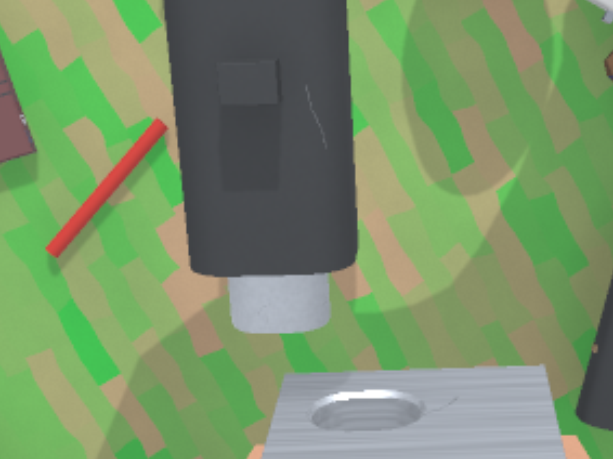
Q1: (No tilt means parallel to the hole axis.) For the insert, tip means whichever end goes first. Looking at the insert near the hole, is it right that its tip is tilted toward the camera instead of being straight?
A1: Yes
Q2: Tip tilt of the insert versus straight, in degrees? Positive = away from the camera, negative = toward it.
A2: -2°
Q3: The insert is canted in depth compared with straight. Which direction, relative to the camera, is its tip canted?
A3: Toward the camera
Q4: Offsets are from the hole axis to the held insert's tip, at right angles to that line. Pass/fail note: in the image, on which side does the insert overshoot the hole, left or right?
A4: Left
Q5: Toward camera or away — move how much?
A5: 10 mm toward the camera.
